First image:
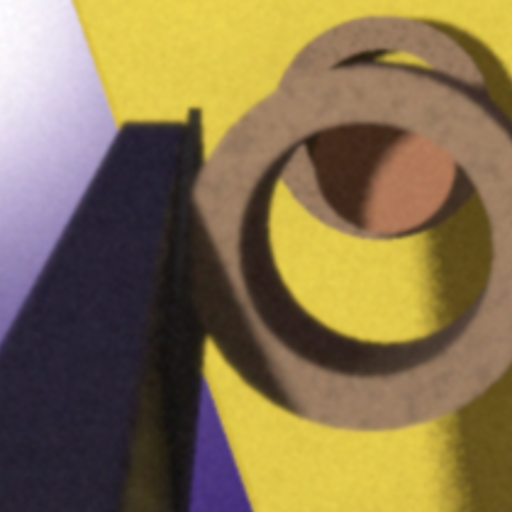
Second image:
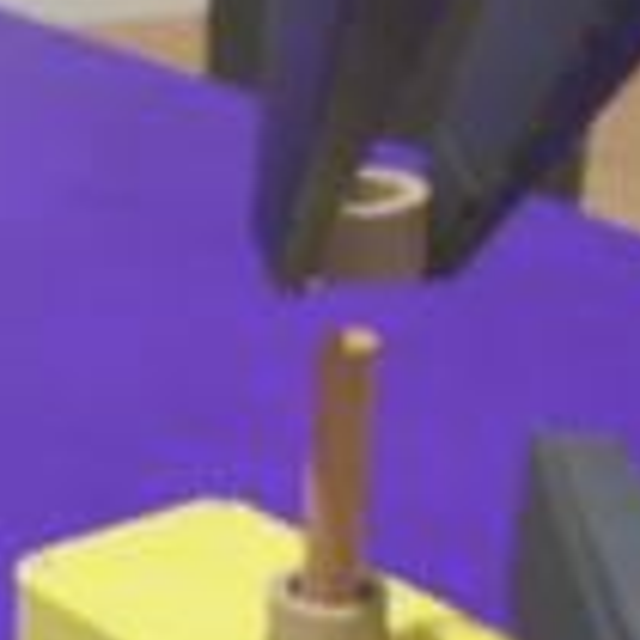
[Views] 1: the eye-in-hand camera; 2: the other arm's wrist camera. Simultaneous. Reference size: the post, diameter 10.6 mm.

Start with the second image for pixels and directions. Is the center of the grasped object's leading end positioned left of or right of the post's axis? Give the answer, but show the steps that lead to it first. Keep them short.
Leading end at (359, 264), post at (345, 338)
Gap along the axis ≈ 14.2 mm
Pushed straight on, it lands at (353, 345)
Its miss has a component of 8.5 px right
Scale that way ≈ 5.99 px/mm
Offset = 8.5 / 5.99 = 1.4 mm
=> Right
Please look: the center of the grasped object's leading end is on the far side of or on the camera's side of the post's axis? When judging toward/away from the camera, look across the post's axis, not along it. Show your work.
Leading end at (359, 264), post at (345, 338)
Gap along the axis ≈ 14.2 mm
Pushed straight on, it lands at (353, 345)
Its miss has a component of 5.7 px towards the camera
Scale that way ≈ 1.96 px/mm
Offset = 5.7 / 1.96 = 2.9 mm
=> Camera's side
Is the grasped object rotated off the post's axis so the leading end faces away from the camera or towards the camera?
Away
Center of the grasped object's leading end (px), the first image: (384, 226)
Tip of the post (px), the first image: (384, 162)
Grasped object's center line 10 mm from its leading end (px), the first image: (369, 244)
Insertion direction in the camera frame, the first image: [0.02, -0.03, 1.00]
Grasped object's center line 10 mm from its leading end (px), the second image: (357, 206)
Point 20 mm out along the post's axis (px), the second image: (353, 225)
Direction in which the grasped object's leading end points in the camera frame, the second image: [0.09, 0.91, 0.39]
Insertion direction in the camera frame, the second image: [-0.01, 0.93, 0.36]
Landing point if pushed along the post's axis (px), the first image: (383, 206)
